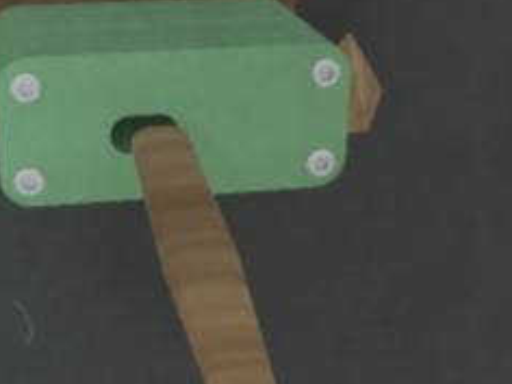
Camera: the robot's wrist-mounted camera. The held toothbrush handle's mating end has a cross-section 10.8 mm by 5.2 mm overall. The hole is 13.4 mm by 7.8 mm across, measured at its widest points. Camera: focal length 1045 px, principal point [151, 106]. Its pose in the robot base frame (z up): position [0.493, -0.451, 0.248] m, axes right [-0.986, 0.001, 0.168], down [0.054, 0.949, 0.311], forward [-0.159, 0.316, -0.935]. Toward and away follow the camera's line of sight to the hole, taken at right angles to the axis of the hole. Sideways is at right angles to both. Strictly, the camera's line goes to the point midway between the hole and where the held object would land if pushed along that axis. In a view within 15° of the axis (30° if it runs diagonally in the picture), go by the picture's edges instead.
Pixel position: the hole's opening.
[144, 134]
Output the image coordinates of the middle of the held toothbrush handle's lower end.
[157, 134]
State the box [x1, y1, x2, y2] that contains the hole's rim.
[110, 114, 179, 154]
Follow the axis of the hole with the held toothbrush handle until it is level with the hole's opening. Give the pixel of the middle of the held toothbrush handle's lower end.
[153, 126]
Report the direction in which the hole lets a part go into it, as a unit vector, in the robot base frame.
[0.00, 0.00, -1.00]
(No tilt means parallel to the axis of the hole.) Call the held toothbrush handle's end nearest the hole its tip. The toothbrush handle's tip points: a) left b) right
b
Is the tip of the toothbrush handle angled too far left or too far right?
Too far right
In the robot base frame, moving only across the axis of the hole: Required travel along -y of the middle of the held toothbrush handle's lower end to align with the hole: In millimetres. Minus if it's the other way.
-1.6
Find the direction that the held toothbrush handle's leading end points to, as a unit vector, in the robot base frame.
[-0.06, 0.00, -1.00]
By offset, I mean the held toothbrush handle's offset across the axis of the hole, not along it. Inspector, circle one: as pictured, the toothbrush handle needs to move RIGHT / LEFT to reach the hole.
Left
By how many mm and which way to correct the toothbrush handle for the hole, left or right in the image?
2.1 mm left
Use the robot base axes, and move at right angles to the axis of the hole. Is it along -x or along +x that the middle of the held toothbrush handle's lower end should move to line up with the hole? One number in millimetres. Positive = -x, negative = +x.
-1.6
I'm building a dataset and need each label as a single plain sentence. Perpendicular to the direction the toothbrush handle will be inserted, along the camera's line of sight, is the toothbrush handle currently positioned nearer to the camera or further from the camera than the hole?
It is positioned nearer to the camera.
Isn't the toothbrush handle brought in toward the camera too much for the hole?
Yes
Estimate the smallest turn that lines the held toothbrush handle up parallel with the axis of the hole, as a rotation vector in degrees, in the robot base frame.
[0, -4, 0]
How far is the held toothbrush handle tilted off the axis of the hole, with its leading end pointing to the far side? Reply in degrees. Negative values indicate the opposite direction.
2
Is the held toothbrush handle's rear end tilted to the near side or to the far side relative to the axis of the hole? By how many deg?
2° to the near side
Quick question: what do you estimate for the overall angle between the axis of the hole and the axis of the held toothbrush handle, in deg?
4
